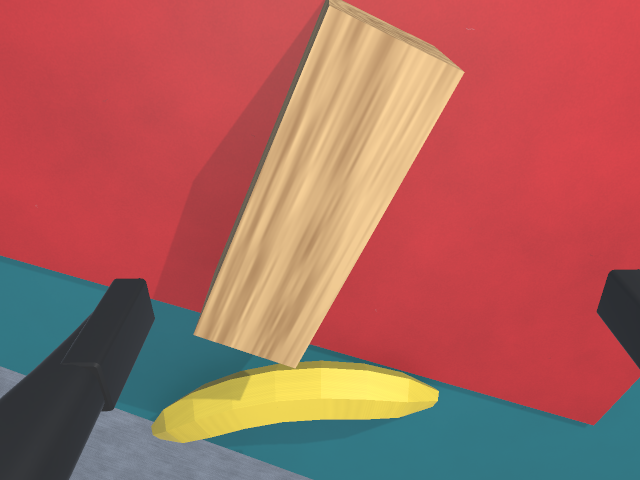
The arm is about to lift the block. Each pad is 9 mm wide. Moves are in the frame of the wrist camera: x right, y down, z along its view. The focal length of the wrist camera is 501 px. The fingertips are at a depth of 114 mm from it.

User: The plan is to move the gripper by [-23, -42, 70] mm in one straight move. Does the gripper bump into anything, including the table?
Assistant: No.

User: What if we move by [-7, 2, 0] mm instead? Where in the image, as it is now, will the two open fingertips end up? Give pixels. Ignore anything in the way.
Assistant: [120, 308] and [569, 301]

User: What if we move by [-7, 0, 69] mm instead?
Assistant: [194, 277] and [474, 271]

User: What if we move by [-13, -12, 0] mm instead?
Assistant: [95, 246] and [544, 238]

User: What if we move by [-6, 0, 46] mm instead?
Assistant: [181, 282] and [502, 276]

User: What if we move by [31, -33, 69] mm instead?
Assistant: [300, 187] and [580, 181]

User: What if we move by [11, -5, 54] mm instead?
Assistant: [237, 267] and [543, 261]
